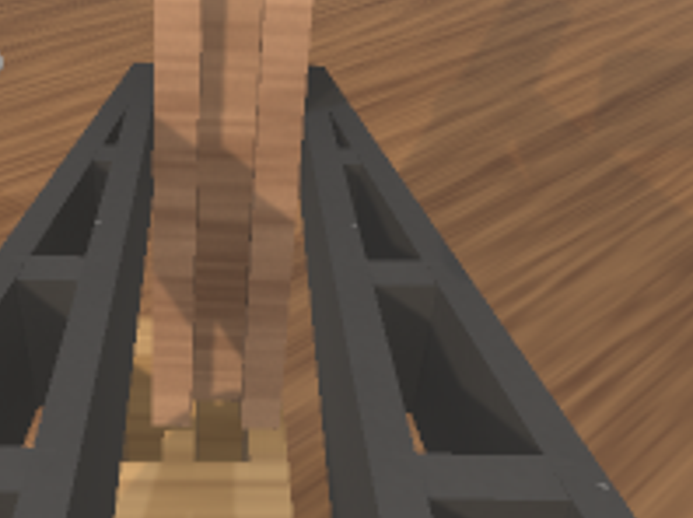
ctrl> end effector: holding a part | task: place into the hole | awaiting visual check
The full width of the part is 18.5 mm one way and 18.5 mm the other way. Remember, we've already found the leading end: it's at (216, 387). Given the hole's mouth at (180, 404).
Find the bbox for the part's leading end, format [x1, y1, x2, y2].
[156, 350, 274, 429]
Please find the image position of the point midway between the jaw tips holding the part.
(227, 89)
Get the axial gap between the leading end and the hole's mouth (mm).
3.7 mm
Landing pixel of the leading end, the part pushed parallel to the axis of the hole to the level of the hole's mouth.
(216, 403)
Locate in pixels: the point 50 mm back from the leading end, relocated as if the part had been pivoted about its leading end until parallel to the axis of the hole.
(220, 104)
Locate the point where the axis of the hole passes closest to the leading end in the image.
(180, 388)
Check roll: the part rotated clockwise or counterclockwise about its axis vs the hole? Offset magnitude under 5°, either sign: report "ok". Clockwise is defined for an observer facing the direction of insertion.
ok
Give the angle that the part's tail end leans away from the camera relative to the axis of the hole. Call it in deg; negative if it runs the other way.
+7.7
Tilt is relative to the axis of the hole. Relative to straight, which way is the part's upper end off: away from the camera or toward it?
Its upper end is off away from the camera.
